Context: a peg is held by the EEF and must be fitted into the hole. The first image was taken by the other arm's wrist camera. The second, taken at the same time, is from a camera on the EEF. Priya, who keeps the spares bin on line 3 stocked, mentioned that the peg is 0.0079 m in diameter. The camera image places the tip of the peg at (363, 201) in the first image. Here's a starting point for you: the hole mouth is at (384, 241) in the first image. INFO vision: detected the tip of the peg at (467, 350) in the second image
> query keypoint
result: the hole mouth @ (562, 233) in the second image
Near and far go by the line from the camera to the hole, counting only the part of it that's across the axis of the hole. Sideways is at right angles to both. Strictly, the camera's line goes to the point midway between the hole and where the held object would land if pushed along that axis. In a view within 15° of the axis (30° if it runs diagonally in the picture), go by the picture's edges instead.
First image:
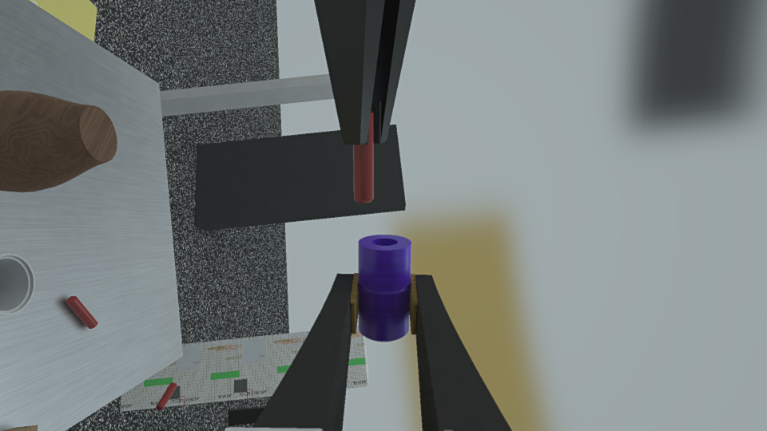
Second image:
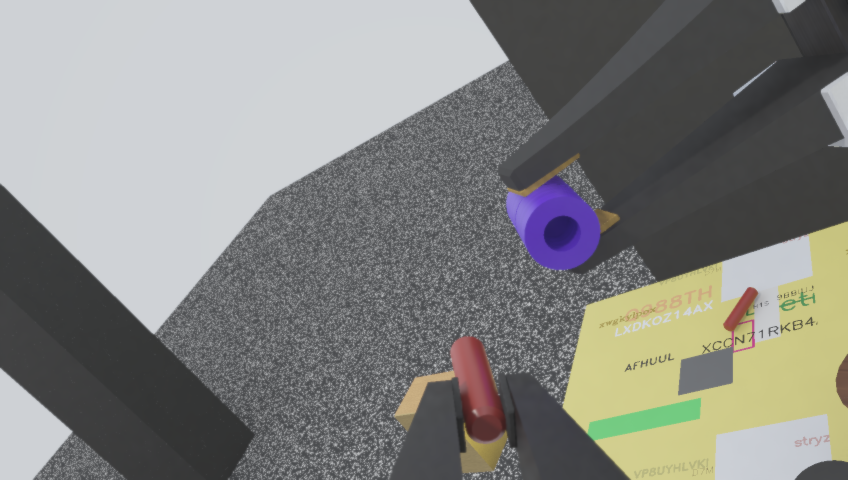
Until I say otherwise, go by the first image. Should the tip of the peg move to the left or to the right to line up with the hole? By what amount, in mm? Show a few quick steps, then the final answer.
Leading end at (363, 201), hole at (384, 241)
Gap along the axis ≈ 6.7 mm
Pushed straight in, it lands at (363, 217)
Its miss has a component of 21.2 px to the left
Scale that way ≈ 2.72 px/mm
Offset = 21.2 / 2.72 = 7.8 mm
Final answer: 7.8 mm right
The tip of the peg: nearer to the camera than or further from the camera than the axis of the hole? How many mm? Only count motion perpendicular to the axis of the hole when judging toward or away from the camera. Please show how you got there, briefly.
The first image: leading end at (363, 201), hole at (384, 241)
The second image: leading end at (467, 350), hole at (562, 233)
Let g be the gap along the axis, d the offset away from the first image's camera, and s the offset to the right in the first image
s ≈ -7.8 mm
In the first image it looks 16.1 mm out along the axis: 0.96 g + 0.29 d + 0.01 s = 16.1
In the second image it looks -33.3 mm across the axis (right is positive): -1.0 d + 0.03 s = -33.3
Solving: g = 6.9 mm, d = 33.1 mm
Final answer: 33.1 mm further
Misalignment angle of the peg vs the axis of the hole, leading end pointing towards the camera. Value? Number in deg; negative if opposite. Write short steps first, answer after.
If it were straight, the peg would be seen about 78° from end-on
It's seen about 77° from end-on
Its back end leans 78 - 77 = 1° nearer to the camera, so its leading end points further from the camera
Final answer: -1
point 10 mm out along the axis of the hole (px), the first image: (385, 212)
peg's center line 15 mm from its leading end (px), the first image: (363, 164)
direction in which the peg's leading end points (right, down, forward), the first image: [-0.01, 0.97, 0.26]
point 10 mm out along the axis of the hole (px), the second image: (571, 246)
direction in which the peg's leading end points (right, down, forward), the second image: [-0.05, -0.27, 0.96]
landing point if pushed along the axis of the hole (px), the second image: (464, 338)
